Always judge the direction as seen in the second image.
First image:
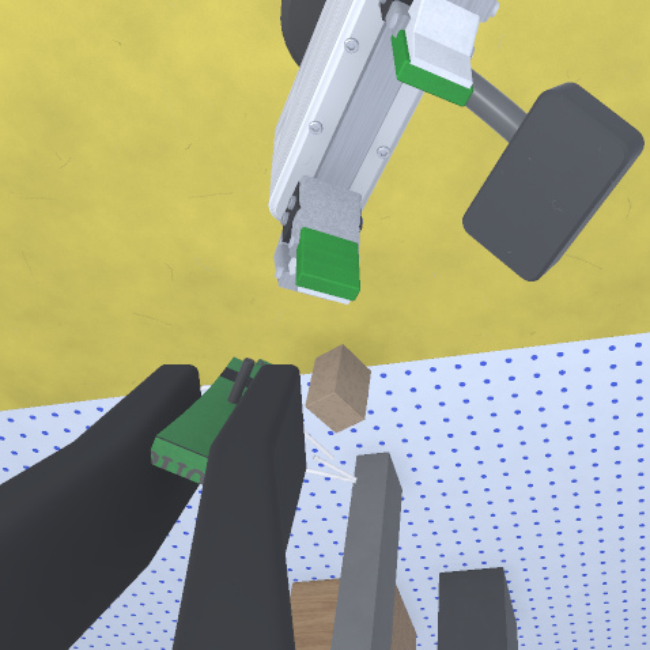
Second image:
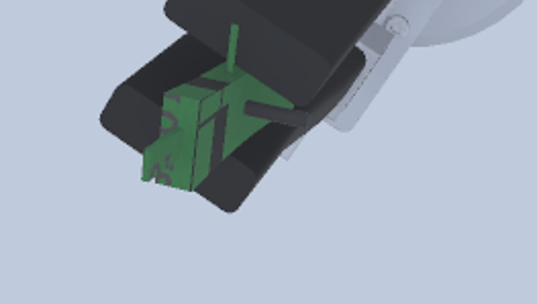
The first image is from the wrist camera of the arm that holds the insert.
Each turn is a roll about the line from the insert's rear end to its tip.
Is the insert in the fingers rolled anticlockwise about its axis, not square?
yes
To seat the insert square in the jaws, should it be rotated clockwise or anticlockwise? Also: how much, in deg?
25° clockwise
